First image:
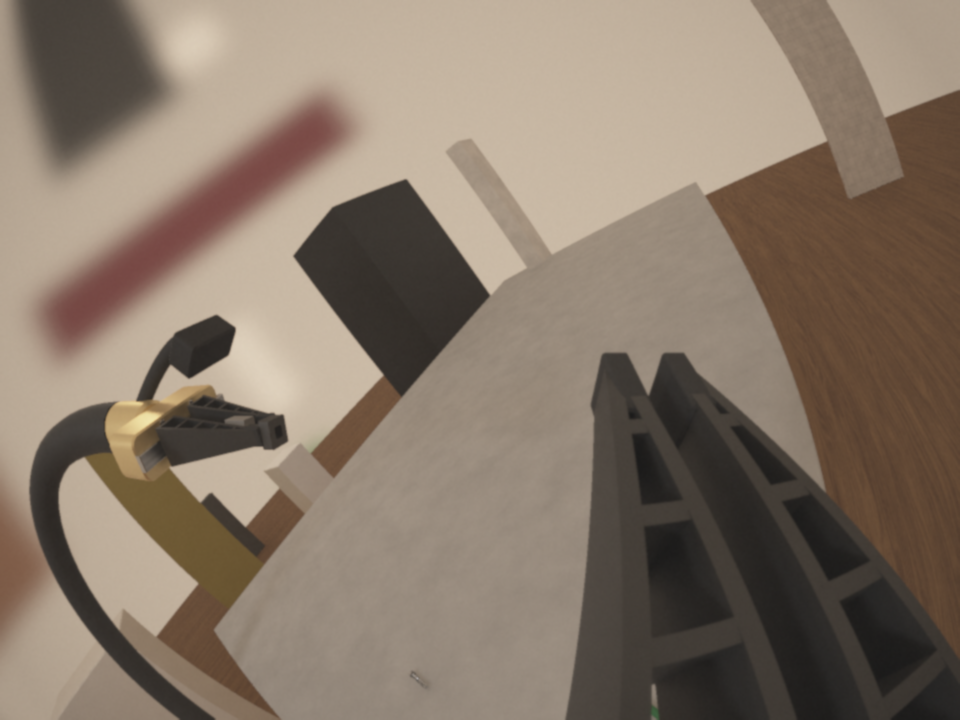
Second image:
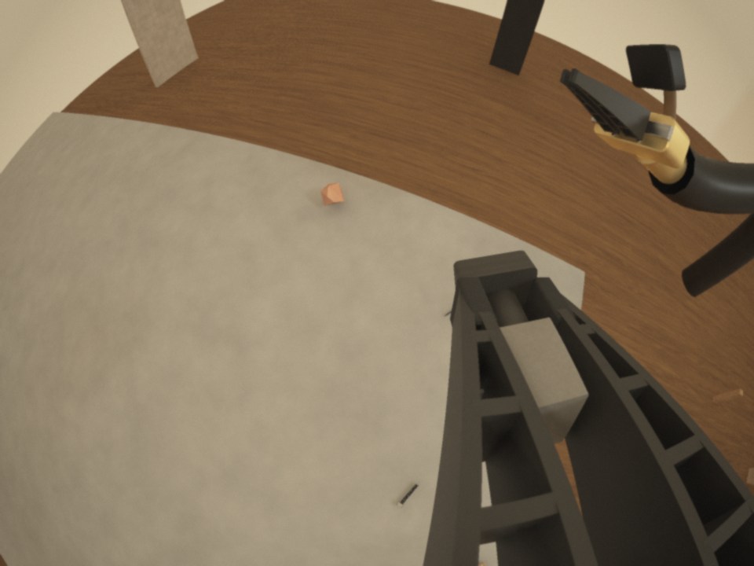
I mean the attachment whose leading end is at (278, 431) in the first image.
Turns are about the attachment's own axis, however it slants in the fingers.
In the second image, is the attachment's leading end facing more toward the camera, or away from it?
Away
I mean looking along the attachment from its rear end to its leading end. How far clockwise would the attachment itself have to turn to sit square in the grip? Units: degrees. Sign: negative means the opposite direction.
+12
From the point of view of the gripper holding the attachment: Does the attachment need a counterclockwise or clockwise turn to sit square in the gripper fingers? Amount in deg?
Clockwise, 12 degrees
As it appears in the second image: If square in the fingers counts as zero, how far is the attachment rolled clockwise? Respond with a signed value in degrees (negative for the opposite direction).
-12
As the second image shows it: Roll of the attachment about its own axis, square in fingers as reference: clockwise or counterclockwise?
Counterclockwise
